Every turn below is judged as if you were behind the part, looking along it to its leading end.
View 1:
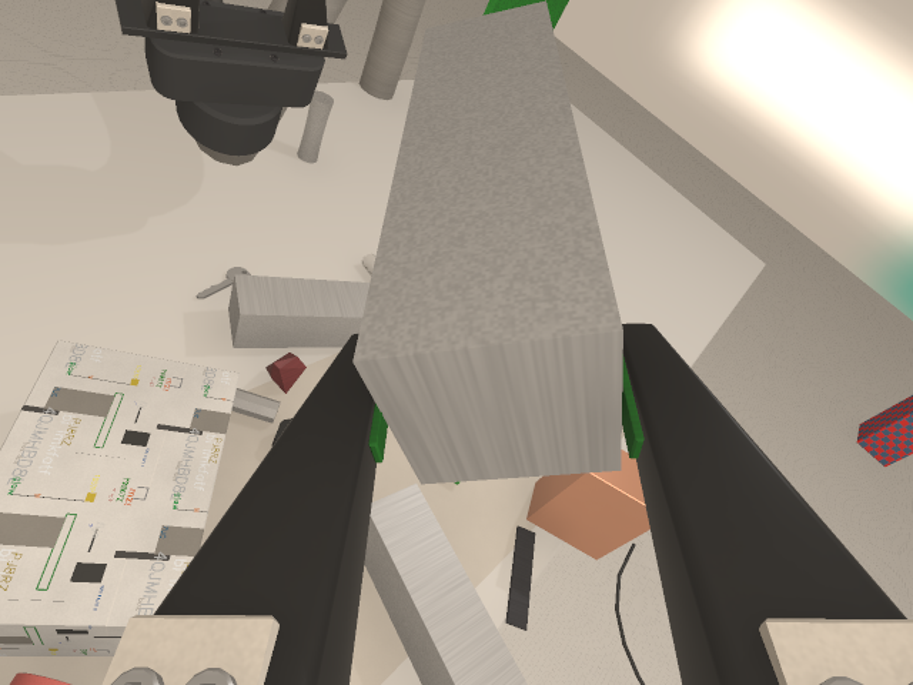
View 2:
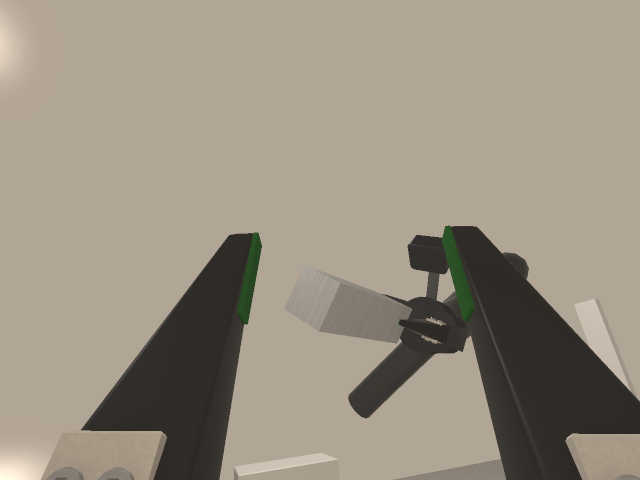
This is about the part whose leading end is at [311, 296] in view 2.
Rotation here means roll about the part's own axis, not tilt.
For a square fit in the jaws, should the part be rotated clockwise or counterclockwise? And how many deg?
clockwise, 8°
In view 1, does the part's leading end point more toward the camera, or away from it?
away
